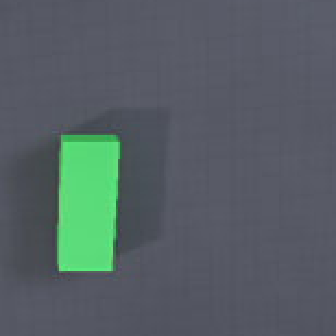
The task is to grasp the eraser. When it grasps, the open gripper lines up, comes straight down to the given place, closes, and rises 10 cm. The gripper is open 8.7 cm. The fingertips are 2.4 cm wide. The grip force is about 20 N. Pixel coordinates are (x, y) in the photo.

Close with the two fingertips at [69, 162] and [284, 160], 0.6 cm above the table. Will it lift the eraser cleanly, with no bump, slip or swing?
No.
